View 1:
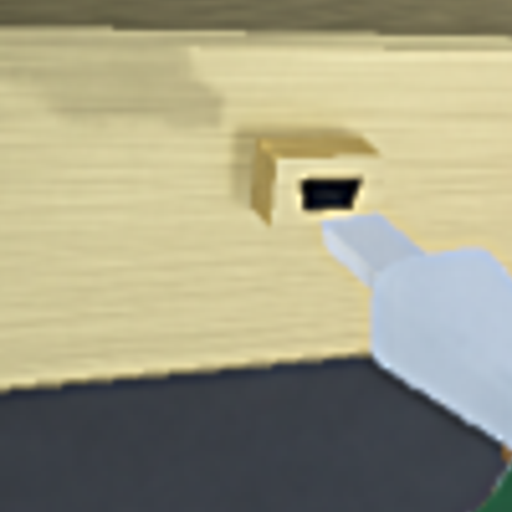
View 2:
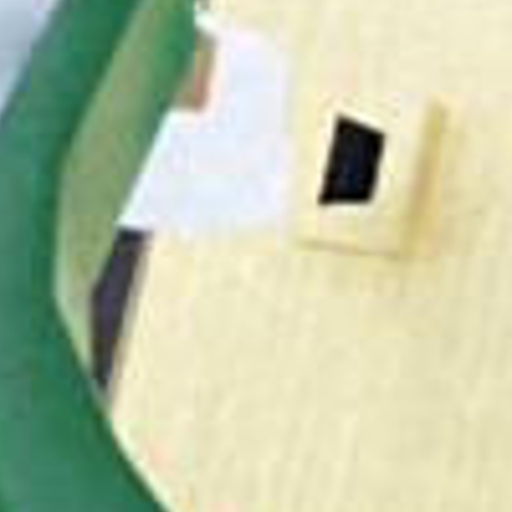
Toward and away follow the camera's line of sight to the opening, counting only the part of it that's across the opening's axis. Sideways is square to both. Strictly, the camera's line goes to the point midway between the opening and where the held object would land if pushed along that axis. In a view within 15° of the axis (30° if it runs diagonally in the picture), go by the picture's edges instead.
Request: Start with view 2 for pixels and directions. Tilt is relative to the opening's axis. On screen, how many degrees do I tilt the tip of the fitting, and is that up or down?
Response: 2°, up
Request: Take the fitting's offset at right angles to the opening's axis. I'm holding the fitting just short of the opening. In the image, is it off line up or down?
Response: down
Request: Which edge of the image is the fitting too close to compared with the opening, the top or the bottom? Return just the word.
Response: bottom
